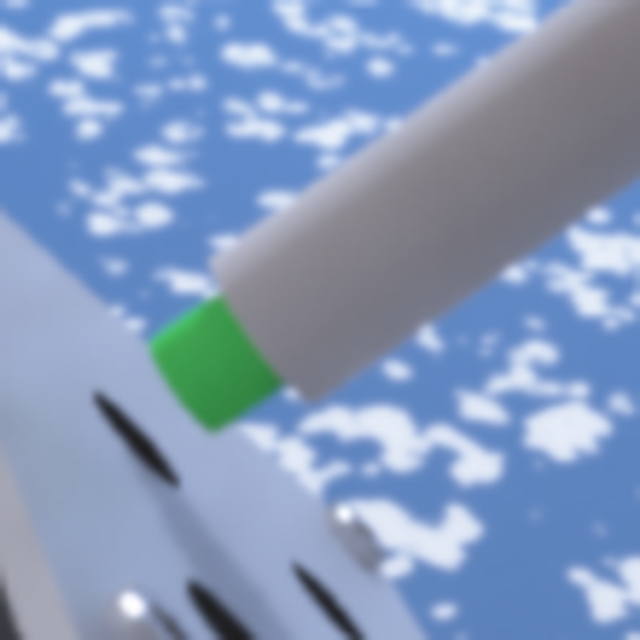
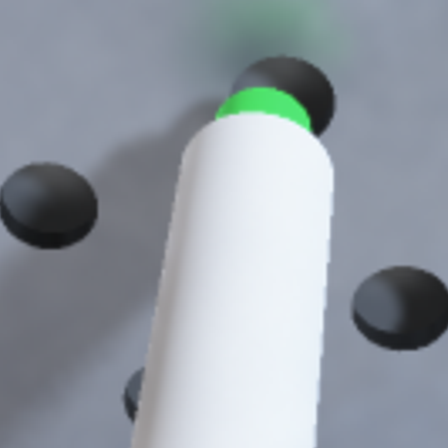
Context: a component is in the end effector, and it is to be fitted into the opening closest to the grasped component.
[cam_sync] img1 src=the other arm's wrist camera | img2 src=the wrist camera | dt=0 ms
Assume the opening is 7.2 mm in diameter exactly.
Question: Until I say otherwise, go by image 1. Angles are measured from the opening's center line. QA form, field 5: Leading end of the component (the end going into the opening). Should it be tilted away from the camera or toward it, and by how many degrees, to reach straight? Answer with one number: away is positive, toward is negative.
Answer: -3.3°
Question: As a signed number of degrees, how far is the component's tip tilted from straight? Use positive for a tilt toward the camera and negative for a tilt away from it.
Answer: -3.3°
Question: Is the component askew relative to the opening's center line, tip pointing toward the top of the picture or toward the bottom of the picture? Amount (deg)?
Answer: up, 7.0°
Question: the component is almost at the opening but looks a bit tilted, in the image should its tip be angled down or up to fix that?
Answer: its tip should be angled down.
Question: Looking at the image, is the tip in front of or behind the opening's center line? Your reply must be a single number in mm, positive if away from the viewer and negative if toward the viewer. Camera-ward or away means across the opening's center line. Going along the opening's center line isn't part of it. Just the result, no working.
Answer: -1
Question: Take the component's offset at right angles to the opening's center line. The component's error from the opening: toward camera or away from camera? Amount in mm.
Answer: Toward camera, 1 mm.
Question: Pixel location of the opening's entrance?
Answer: [136, 439]
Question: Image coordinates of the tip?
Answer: [182, 387]
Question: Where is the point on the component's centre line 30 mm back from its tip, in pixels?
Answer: [636, 68]
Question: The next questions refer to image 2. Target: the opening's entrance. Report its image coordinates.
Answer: [282, 103]
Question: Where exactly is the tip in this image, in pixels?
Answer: [263, 125]
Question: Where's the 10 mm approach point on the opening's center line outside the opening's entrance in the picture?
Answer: [283, 178]
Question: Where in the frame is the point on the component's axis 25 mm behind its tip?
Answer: [230, 384]
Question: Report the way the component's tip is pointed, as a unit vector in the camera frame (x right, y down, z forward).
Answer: [0.18, -0.51, 0.84]
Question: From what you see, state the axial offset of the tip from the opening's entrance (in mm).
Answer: 4 mm
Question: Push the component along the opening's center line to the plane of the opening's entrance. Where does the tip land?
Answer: [263, 96]
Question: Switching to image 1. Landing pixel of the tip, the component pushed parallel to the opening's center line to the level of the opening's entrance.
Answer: [128, 437]
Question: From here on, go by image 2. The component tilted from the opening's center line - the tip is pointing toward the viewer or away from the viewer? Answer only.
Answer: toward
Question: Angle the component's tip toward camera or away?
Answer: away
